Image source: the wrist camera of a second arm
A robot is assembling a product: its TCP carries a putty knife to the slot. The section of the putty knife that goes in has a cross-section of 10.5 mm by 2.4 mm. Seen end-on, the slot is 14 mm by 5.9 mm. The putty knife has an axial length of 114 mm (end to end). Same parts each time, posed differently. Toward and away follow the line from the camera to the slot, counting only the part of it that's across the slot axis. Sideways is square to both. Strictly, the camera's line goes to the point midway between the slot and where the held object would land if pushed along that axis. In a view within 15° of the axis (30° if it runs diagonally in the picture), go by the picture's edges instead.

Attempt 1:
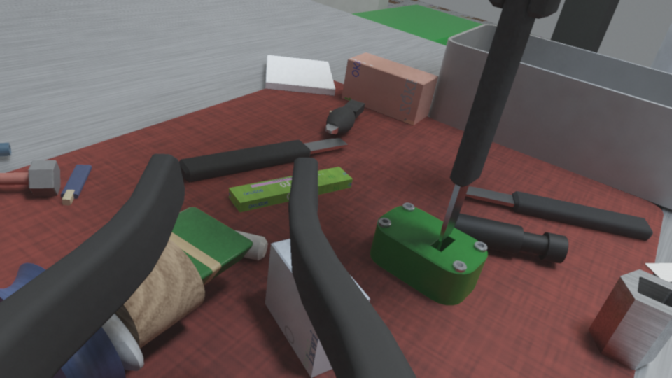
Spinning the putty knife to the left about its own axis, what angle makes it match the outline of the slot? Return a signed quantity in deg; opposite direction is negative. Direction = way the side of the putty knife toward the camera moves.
0
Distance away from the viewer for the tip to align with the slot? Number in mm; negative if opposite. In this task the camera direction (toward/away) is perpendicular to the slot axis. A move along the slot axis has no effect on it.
0.0
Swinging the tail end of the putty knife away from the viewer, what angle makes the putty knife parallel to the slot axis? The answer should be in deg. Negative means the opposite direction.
0
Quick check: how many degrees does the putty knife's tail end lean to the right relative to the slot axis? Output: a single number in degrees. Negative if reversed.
0
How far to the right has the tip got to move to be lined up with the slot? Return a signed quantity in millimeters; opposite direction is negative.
0.0
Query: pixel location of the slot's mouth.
(443, 242)
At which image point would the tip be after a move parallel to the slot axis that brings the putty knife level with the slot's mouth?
(443, 242)
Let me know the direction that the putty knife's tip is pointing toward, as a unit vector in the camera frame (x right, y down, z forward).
[-0.15, 0.84, 0.53]

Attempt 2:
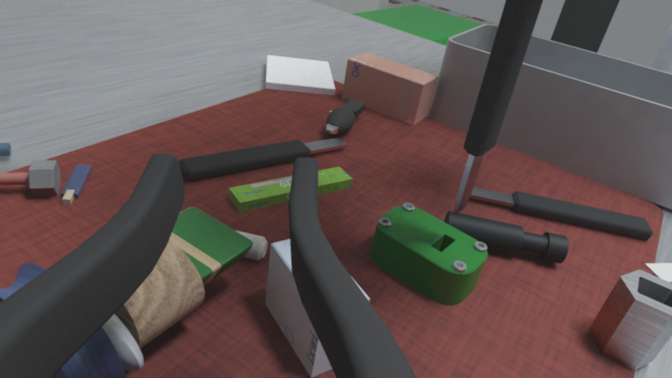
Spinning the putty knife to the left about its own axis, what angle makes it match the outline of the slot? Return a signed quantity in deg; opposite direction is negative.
0
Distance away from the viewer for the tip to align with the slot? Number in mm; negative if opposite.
-1.1
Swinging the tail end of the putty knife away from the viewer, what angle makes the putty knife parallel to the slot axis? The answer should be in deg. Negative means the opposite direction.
2
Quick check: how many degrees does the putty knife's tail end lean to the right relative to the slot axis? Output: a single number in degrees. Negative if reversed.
-1
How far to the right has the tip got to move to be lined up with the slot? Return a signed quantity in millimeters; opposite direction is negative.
-2.3
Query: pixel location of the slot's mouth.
(443, 242)
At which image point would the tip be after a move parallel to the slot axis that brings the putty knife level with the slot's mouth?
(448, 242)
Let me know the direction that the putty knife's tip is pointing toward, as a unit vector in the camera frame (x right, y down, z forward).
[-0.11, 0.83, 0.55]

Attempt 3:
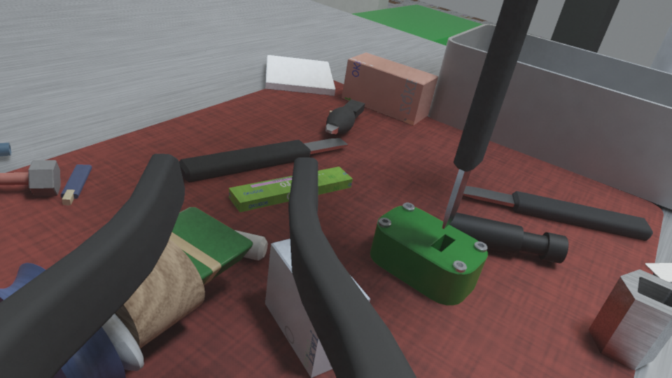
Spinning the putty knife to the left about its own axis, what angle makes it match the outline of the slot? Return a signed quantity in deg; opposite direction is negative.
5
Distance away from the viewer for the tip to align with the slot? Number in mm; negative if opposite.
2.1
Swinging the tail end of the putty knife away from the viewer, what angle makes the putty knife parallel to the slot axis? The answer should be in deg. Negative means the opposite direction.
0
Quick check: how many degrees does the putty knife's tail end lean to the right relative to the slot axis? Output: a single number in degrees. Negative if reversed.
0
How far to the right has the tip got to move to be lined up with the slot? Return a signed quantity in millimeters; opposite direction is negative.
0.8
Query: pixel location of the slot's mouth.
(443, 242)
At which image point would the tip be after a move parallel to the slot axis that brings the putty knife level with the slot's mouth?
(440, 244)
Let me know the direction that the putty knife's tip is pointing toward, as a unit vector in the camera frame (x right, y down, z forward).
[-0.15, 0.84, 0.53]

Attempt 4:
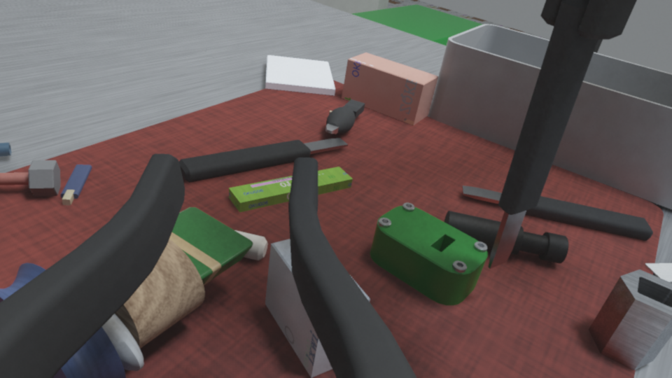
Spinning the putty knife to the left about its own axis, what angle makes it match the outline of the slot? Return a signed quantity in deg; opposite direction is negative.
-20
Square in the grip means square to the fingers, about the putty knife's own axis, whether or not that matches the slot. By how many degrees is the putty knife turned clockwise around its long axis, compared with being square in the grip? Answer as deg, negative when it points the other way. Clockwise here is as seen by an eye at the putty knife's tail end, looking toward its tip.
0
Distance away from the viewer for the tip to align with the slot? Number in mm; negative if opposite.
6.9
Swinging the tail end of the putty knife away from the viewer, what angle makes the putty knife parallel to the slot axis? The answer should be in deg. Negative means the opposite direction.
4
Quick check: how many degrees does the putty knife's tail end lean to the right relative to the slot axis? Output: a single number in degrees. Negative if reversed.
-3
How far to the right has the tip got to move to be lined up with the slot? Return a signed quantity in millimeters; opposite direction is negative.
-25.4
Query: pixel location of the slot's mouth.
(443, 242)
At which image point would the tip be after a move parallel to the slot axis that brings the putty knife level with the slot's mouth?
(494, 271)
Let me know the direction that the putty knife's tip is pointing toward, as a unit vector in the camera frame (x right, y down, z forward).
[-0.07, 0.82, 0.57]

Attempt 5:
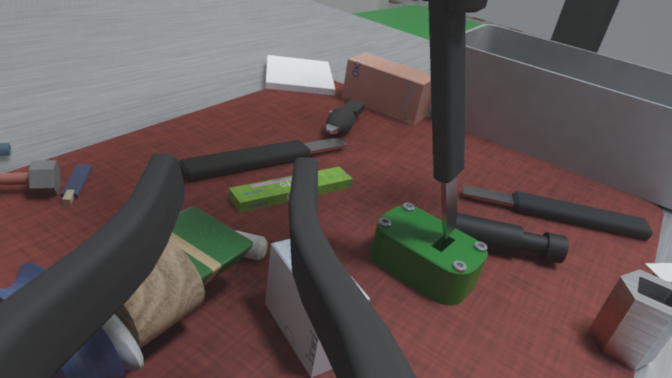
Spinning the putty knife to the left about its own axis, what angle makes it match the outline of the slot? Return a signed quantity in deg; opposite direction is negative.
3
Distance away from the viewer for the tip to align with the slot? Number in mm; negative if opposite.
-2.6
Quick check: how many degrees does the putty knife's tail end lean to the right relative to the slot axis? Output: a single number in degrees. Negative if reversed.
-15
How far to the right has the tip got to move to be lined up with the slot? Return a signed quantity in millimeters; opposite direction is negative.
-1.4
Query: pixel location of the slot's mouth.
(443, 242)
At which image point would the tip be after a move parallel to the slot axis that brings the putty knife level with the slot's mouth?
(447, 240)
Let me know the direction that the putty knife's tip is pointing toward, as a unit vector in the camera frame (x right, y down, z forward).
[0.13, 0.85, 0.52]

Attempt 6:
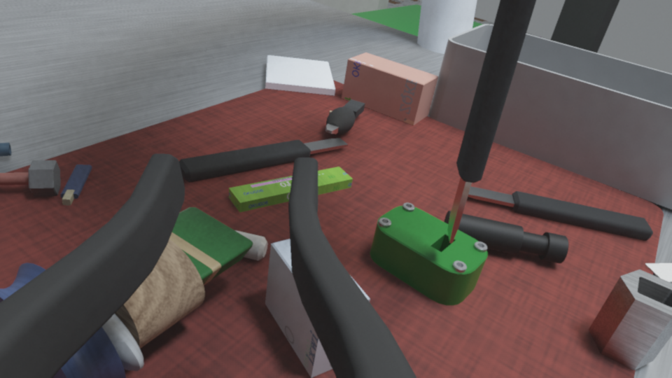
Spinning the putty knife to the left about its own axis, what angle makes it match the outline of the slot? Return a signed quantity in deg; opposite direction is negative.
34
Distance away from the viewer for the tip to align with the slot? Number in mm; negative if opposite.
10.9
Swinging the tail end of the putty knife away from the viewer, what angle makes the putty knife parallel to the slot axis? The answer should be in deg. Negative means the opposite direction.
0
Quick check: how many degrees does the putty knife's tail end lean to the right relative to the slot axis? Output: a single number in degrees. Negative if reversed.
-2
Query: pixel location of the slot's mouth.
(443, 242)
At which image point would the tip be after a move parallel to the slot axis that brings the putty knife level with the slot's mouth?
(442, 256)
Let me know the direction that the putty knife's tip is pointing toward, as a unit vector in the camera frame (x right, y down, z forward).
[-0.11, 0.85, 0.51]

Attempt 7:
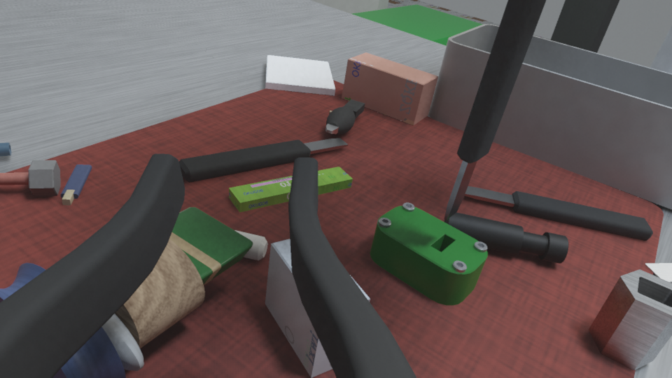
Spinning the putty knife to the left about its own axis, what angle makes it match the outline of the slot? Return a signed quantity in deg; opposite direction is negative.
0
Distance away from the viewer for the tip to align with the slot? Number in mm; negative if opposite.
2.3
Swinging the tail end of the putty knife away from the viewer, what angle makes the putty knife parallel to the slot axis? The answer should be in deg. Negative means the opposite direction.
2
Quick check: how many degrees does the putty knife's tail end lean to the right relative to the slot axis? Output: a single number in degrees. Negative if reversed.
1
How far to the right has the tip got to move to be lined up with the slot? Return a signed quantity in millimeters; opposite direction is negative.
0.7
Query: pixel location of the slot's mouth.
(443, 242)
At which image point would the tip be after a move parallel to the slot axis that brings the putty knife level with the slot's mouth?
(440, 244)
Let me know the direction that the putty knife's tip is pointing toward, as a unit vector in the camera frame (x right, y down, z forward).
[-0.15, 0.81, 0.56]
